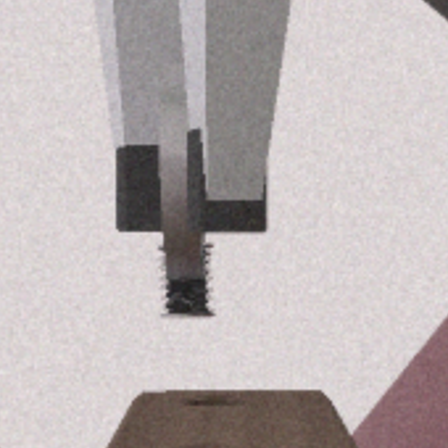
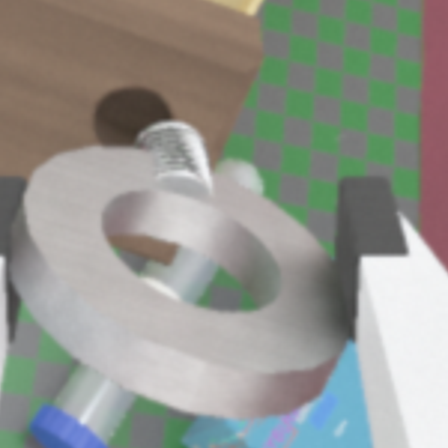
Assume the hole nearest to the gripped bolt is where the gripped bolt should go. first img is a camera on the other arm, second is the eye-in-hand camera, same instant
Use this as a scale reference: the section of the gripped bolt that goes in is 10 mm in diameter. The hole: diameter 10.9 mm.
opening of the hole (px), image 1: [215, 400]
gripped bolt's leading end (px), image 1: [187, 317]
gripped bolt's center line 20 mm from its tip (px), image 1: [184, 199]
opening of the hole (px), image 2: [132, 125]
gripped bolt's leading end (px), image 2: [168, 154]
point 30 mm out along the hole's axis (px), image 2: [122, 250]
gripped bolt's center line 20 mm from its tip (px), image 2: [179, 244]
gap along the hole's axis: 13.5 mm
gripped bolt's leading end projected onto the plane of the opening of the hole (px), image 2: [170, 105]
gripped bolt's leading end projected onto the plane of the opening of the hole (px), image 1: [187, 397]
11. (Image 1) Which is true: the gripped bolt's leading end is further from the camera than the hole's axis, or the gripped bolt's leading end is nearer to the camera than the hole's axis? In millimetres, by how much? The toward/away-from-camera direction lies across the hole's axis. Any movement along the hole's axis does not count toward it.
3.8 mm further
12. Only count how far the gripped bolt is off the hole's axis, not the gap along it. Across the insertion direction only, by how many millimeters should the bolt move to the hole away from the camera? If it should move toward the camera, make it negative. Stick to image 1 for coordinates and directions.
-3.8 mm
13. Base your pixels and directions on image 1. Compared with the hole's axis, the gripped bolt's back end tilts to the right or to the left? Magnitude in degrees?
1° left
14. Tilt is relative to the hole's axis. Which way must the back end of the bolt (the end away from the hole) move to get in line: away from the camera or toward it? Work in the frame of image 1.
Toward it
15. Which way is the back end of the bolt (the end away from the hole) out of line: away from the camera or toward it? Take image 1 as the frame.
Away from the camera
